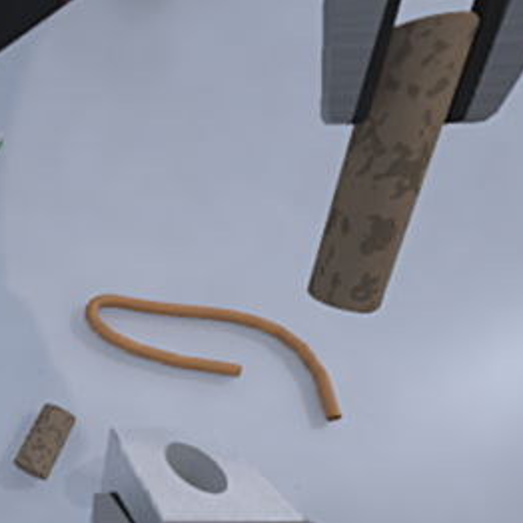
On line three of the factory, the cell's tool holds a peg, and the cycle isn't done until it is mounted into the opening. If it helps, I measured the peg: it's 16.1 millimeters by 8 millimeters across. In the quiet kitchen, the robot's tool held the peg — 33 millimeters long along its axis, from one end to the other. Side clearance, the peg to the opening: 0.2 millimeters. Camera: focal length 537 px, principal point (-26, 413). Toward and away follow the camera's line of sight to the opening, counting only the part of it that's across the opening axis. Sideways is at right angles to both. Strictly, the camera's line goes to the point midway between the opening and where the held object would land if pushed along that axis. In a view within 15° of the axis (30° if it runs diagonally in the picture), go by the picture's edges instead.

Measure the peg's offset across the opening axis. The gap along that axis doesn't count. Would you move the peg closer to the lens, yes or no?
Yes

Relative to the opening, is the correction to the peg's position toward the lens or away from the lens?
Toward the lens

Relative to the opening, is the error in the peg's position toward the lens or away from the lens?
Away from the lens

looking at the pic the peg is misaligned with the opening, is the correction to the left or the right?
to the left

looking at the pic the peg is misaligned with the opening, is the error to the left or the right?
to the right
